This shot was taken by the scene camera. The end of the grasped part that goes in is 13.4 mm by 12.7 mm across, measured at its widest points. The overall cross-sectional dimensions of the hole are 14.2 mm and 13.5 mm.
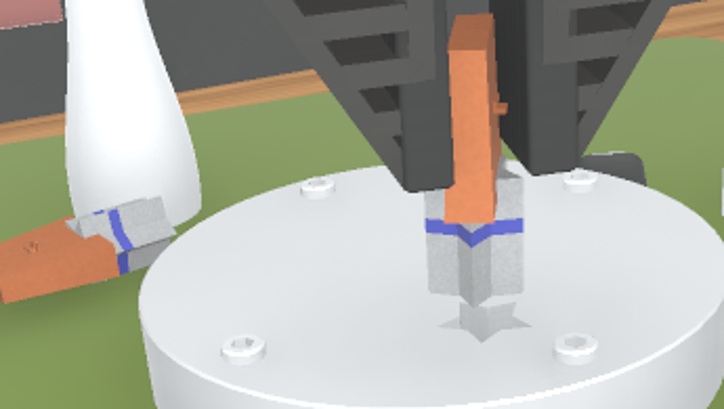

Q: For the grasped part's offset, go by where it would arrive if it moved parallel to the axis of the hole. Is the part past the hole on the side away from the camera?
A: No
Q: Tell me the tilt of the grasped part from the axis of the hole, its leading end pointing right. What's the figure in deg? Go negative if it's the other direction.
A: -1
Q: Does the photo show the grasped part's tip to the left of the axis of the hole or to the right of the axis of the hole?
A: left
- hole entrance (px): (485, 319)
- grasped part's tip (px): (477, 286)
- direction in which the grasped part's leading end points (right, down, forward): [0.07, 0.85, 0.52]
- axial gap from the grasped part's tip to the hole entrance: 8 mm
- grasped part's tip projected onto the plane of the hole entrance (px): (479, 338)
